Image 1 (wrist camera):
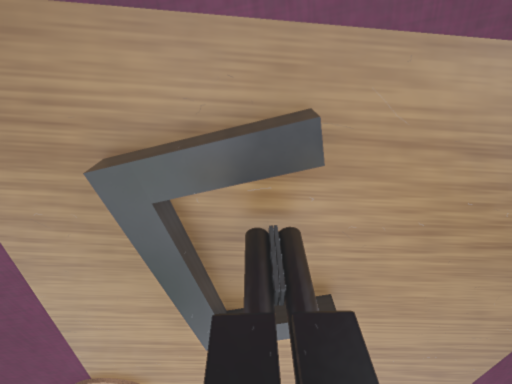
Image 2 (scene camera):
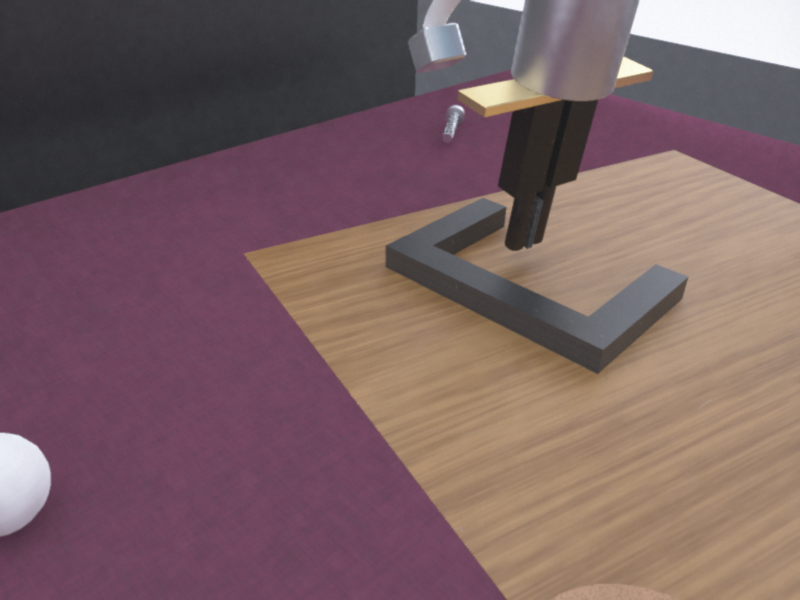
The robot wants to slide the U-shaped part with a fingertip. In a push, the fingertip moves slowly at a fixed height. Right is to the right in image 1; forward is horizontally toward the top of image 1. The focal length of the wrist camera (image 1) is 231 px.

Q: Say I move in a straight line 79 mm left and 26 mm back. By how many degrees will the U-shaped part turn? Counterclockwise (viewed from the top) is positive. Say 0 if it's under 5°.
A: 20
